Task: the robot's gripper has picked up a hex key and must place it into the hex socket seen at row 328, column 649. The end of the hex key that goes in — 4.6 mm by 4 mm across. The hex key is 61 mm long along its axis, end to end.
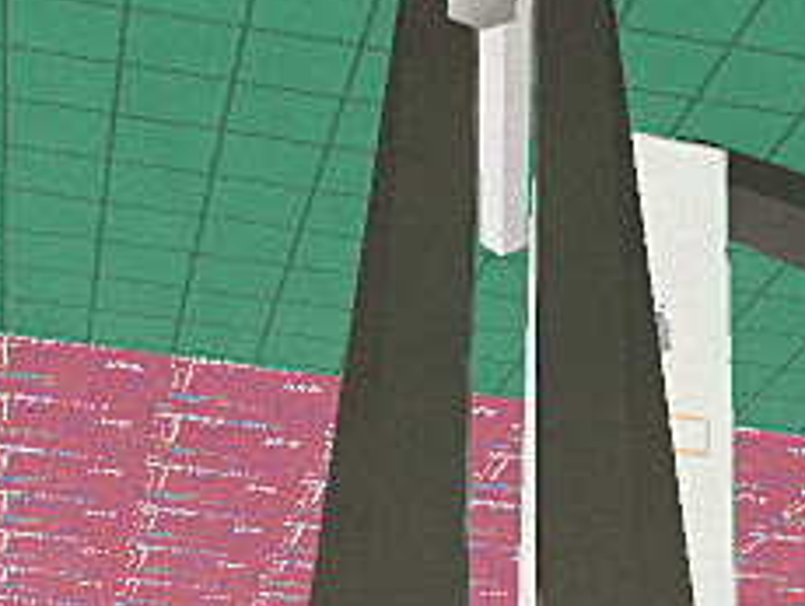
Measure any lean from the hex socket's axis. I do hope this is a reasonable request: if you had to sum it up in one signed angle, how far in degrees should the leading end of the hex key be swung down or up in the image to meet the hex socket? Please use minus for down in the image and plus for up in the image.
+9°

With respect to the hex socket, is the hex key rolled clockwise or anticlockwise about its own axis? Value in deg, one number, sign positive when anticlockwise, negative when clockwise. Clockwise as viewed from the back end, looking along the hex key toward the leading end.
-4

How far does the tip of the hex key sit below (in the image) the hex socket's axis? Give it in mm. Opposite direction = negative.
-0.5

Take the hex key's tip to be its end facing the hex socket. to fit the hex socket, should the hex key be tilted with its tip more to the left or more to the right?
left

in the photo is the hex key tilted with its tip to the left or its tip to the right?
right

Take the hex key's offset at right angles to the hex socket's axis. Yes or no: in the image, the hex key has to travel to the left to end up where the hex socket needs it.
No

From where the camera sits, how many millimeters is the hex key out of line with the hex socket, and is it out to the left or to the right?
21.1 mm, to the left
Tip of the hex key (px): [504, 235]
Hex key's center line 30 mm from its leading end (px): [505, 29]
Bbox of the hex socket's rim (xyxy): [627, 304, 671, 353]
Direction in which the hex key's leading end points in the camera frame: [-0.02, 0.62, 0.78]
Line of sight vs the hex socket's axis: 31 deg
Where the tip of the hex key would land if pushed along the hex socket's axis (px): [447, 295]
